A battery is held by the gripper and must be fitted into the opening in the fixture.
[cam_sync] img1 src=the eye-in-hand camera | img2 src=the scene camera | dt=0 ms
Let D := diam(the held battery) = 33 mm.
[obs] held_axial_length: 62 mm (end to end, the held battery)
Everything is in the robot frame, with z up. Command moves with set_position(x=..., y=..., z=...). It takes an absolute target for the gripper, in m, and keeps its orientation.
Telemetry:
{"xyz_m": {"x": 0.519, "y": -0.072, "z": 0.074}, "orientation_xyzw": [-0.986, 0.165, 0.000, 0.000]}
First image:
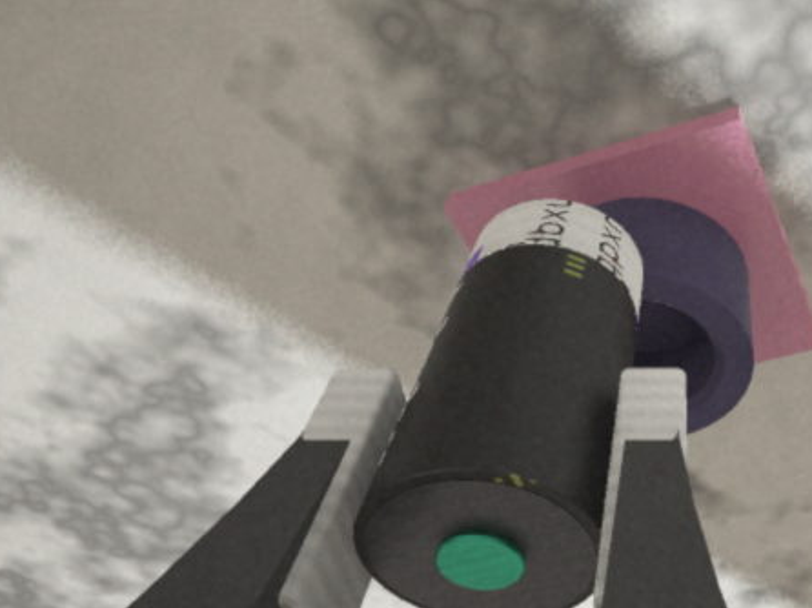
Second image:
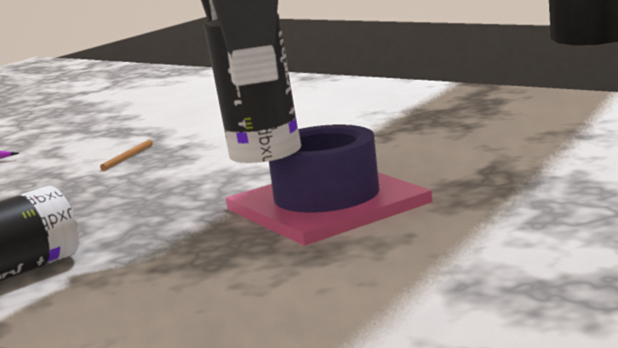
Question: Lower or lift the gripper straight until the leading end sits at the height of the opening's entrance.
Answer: set_position(x=0.519, y=-0.072, z=0.072)
